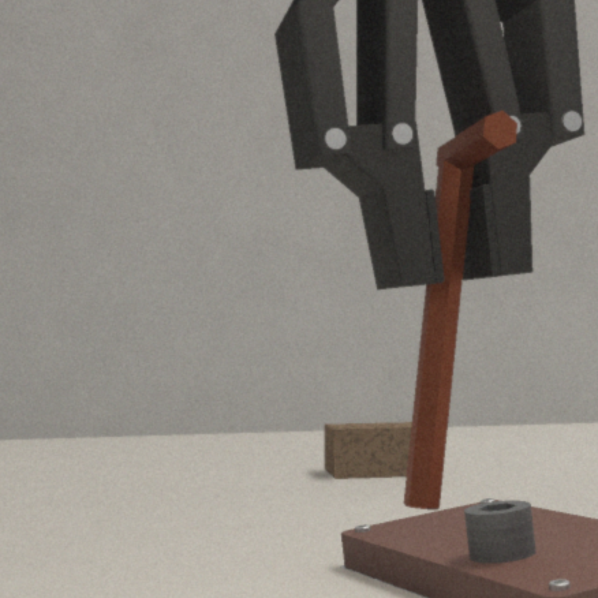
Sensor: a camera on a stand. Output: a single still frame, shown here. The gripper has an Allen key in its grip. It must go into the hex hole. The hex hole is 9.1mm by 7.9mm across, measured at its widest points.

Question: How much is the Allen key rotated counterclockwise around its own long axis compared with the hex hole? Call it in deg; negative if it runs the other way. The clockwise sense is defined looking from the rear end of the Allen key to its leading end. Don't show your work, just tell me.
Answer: -11

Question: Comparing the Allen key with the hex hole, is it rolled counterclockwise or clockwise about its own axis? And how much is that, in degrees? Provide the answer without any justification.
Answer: Clockwise, 11°

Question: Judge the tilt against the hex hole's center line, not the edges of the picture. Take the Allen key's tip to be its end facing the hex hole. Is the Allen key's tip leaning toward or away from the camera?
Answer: It's leaning toward the camera.

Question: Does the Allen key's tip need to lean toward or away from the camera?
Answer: It needs to lean away from the camera.

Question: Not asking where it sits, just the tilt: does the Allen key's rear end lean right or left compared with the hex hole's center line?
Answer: Right

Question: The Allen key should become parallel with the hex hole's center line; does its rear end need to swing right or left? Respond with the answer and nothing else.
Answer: Left

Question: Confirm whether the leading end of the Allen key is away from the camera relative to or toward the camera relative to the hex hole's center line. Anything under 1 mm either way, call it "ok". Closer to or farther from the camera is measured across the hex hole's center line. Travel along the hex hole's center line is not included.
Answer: Toward

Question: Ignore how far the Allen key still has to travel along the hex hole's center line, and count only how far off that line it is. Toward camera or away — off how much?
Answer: 9 mm toward the camera.
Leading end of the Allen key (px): (421, 508)
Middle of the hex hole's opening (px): (497, 507)
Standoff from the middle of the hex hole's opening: 3 mm
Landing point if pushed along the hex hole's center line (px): (422, 522)
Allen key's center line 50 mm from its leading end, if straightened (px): (396, 287)
